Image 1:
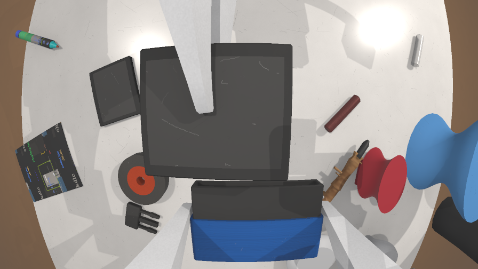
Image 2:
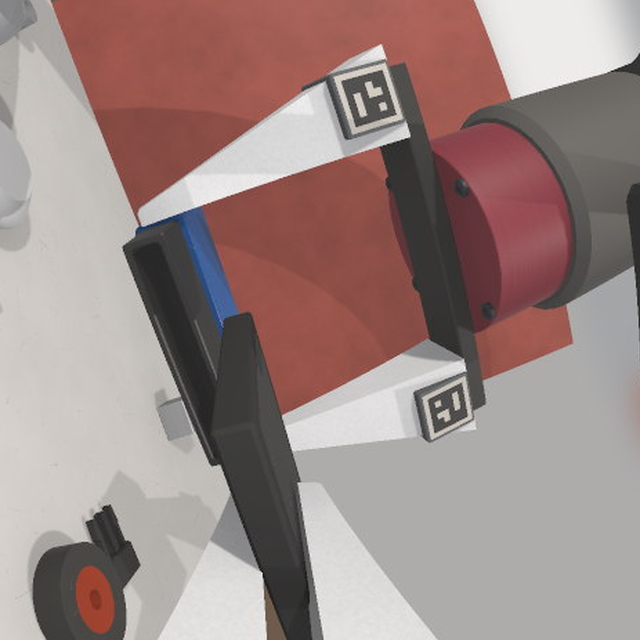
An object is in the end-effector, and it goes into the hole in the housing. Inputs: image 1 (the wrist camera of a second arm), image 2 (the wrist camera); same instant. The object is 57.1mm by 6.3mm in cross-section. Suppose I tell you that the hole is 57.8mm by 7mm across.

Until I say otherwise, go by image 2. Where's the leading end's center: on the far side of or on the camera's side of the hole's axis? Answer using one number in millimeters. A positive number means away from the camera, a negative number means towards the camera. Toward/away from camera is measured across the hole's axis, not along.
7.5
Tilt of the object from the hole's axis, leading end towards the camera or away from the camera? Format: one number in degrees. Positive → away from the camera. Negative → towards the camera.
4
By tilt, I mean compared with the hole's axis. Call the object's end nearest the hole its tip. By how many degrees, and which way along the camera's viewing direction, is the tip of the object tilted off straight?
4° away from the camera
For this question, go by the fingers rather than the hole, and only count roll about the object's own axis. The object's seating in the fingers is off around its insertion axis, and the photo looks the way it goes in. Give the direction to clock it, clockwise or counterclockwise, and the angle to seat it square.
clockwise, 16°
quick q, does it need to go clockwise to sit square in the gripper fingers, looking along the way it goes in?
yes
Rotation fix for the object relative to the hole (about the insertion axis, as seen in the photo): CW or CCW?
CCW
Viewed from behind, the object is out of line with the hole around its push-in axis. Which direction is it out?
Clockwise
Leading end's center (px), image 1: (214, 177)
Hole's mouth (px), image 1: (258, 183)
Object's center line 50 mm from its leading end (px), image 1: (213, 45)
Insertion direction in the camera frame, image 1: [0.00, 1.00, 0.08]
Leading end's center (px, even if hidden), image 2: (271, 426)
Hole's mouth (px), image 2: (187, 360)
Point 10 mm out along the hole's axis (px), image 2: (179, 378)
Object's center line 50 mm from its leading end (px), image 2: (282, 577)
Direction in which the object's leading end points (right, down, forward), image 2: [0.02, -0.26, 0.97]
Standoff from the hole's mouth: 7.5 mm
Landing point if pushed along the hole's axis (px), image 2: (272, 410)
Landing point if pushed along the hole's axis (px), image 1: (214, 195)
